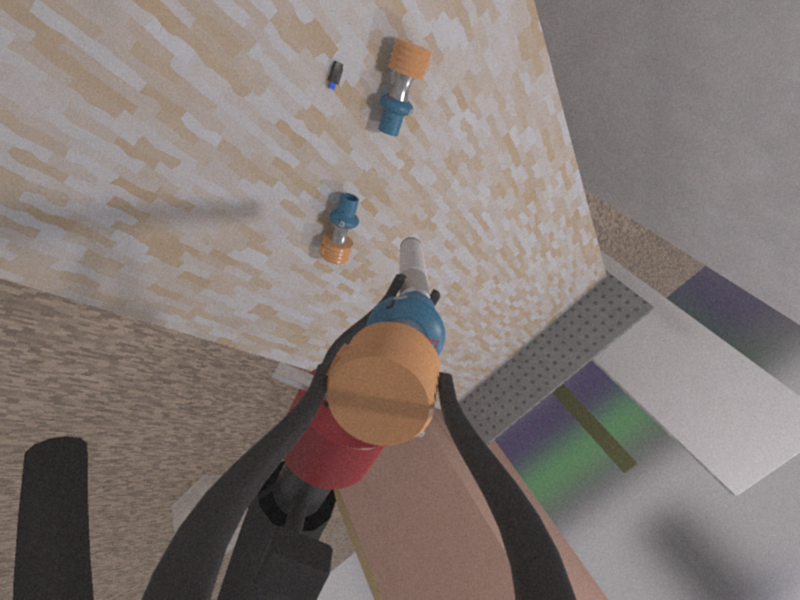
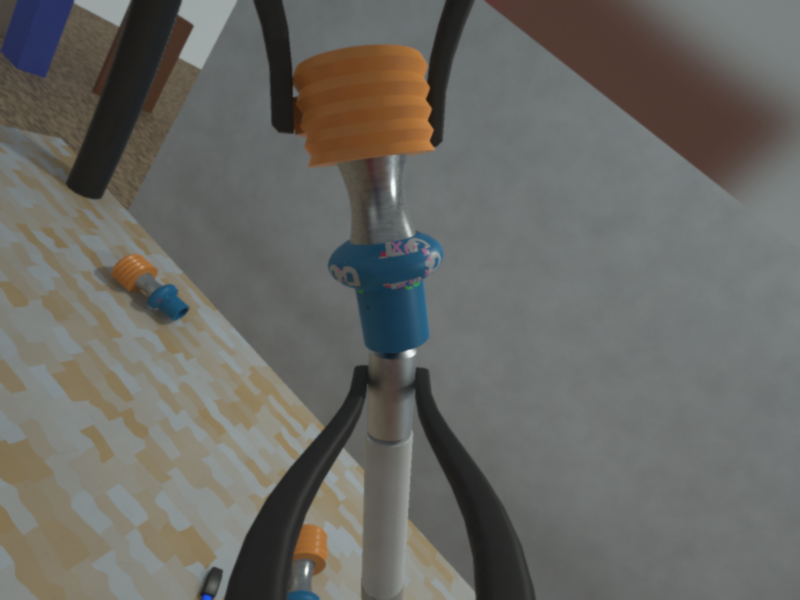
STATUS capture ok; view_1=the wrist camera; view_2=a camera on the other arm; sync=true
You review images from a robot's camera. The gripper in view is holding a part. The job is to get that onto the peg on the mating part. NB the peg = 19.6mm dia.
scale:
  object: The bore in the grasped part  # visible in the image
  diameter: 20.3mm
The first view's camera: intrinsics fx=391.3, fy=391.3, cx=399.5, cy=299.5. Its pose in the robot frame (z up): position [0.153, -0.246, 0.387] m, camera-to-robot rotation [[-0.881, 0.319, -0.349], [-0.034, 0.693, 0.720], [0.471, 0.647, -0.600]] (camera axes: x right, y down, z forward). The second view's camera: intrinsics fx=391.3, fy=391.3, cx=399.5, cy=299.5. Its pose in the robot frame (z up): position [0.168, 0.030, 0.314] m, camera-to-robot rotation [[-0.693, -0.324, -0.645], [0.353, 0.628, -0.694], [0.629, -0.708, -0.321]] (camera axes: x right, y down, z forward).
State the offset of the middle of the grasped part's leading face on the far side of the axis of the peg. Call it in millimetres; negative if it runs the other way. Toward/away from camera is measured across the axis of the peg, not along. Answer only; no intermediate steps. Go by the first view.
+3.9
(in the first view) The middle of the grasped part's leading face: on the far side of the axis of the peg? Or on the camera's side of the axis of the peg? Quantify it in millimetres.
3.9 mm to the far side
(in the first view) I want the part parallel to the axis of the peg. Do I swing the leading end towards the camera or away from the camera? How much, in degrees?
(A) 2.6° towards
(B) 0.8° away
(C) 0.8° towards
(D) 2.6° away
A
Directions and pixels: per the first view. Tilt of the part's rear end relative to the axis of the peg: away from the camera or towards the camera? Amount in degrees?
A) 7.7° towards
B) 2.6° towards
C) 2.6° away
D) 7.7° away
B
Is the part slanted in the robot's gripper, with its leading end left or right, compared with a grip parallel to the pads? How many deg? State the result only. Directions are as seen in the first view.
10.2° right
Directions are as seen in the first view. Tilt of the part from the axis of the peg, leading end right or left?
right
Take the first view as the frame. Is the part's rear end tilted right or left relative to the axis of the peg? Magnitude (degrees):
9.9° left
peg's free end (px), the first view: [414, 302]
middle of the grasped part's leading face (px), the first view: [414, 311]
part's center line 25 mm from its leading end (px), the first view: [407, 327]
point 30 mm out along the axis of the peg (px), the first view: [416, 323]
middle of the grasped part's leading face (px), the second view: [396, 338]
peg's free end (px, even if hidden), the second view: [392, 345]
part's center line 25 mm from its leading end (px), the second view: [388, 278]
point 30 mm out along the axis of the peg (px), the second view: [396, 273]
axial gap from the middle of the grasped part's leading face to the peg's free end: 4.3 mm
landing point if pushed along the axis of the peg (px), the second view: [396, 348]
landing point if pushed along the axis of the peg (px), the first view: [414, 308]
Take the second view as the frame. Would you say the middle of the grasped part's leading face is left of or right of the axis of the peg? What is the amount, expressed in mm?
1.5 mm right
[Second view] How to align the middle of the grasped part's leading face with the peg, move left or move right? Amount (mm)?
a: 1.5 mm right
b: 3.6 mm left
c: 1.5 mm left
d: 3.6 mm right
c
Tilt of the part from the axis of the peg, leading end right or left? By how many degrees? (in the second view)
9.8° right
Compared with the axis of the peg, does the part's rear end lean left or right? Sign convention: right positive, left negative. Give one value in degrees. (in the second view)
-9.8
